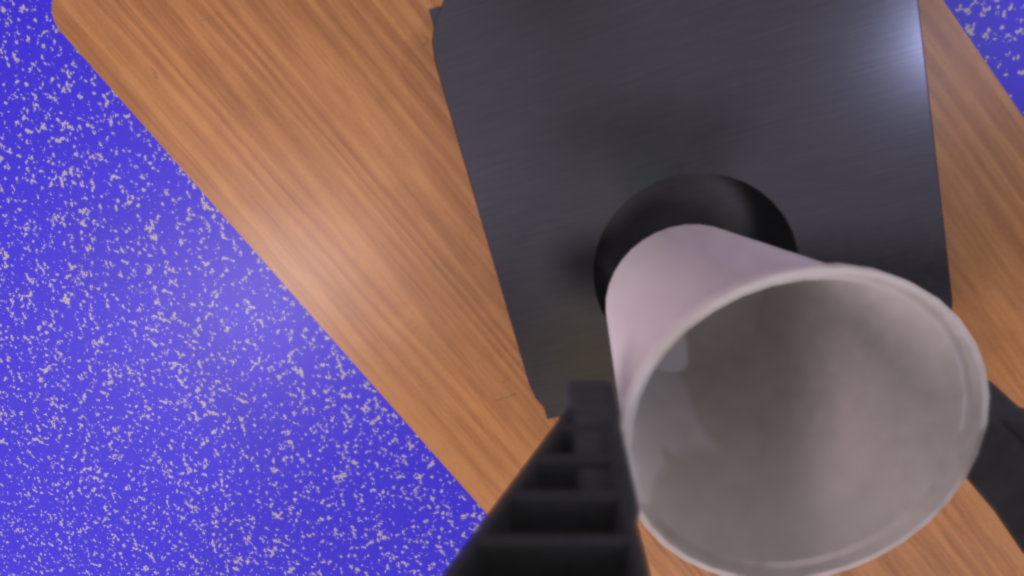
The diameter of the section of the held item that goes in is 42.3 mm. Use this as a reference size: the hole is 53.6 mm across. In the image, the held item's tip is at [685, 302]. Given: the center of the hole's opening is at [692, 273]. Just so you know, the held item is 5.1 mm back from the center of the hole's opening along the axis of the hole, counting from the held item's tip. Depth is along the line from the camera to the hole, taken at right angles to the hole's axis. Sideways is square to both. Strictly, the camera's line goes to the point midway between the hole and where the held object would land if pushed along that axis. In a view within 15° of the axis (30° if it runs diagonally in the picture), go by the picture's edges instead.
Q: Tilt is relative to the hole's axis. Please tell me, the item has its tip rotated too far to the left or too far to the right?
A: Too far to the left.
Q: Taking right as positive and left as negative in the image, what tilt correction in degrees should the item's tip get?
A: 6.1°
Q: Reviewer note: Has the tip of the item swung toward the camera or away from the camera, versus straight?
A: The tip has swung 7.9° toward the camera.
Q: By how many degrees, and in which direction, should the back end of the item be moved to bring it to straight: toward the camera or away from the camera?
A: 7.9°, toward the camera
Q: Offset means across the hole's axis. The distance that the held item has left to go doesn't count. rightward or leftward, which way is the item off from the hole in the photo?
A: leftward
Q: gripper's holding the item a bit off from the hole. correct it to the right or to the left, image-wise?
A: to the right
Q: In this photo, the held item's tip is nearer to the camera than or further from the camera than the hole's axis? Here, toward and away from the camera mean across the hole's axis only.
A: Further
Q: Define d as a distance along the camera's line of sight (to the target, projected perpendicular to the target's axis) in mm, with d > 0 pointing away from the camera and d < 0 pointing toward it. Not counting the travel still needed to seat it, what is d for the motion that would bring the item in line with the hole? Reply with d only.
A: -4.8
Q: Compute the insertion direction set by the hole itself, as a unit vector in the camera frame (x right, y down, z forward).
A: [0.16, -0.26, 0.95]
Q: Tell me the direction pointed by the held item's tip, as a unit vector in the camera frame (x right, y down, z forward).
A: [0.00, -0.32, 0.95]
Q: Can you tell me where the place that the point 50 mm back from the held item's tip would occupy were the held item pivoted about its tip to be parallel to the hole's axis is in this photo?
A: [721, 380]
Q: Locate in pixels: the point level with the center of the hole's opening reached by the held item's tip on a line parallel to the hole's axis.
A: [682, 297]
